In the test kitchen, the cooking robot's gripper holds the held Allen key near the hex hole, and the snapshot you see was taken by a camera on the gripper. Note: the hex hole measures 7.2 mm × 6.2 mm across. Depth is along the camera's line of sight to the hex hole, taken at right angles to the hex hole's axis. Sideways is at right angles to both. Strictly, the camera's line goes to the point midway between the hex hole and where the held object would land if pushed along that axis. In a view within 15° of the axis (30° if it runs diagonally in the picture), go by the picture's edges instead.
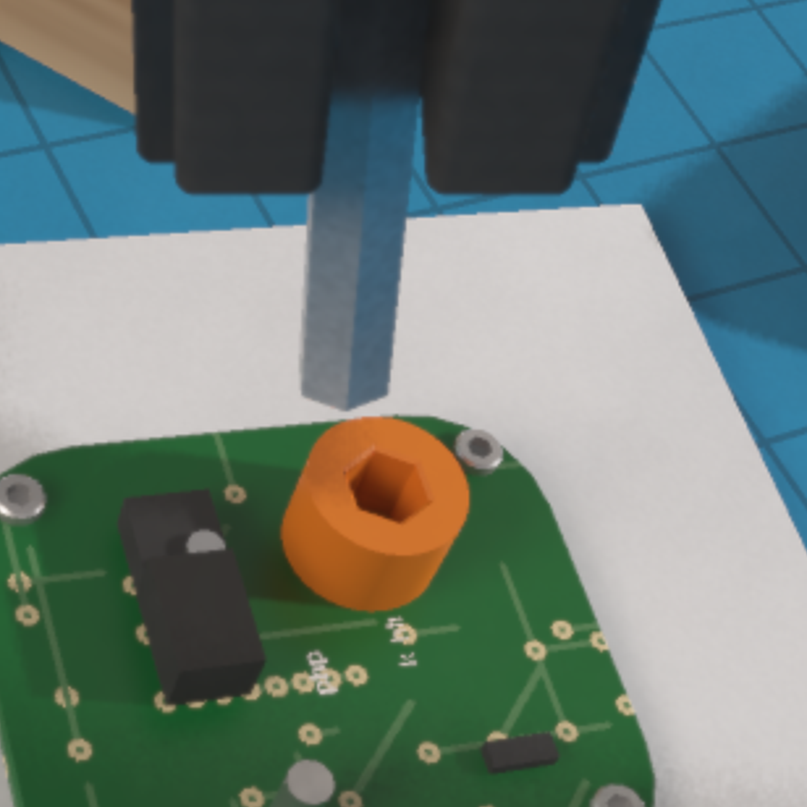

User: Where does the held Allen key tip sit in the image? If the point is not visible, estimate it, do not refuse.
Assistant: (342, 384)
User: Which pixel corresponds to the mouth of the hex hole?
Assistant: (388, 484)
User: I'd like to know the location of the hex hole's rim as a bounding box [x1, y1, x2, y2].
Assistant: [348, 450, 428, 519]
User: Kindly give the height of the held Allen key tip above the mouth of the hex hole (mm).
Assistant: 26.6
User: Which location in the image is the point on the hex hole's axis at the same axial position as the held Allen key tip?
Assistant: (496, 265)
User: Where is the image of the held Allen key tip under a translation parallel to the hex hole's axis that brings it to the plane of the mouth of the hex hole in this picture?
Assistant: (252, 597)
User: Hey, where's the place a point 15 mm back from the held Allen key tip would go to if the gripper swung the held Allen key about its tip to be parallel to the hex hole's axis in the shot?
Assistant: (410, 225)
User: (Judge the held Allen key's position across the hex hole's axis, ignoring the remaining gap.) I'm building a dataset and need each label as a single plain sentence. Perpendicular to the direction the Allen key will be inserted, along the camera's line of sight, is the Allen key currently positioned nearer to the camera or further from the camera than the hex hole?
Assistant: It is positioned nearer to the camera.
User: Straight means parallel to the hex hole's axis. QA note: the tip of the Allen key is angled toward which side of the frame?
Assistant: Right
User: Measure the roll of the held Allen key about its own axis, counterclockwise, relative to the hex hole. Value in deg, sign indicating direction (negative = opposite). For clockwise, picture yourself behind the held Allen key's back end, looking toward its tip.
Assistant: -16
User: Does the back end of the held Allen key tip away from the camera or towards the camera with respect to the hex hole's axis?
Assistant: away
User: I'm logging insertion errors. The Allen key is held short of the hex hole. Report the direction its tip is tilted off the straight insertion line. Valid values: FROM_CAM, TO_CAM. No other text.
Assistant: TO_CAM
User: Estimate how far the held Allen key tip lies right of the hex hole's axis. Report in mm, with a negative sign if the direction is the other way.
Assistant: -6.0
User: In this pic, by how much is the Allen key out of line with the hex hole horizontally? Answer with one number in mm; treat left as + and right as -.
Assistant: +6.0 mm
